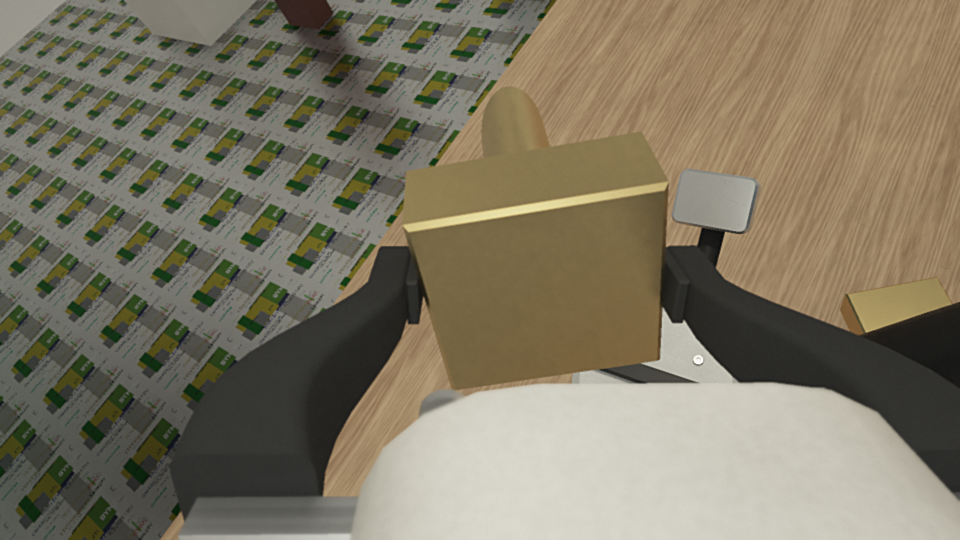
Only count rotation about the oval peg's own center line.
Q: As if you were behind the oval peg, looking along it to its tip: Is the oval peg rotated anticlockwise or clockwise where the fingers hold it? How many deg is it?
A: Anticlockwise, 9.4°

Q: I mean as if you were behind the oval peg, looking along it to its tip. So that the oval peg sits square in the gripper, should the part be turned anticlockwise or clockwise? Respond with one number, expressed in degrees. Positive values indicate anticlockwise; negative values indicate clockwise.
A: -9.4

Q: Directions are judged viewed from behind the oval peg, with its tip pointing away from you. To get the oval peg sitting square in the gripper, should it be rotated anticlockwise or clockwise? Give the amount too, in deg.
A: Clockwise, 9.4°
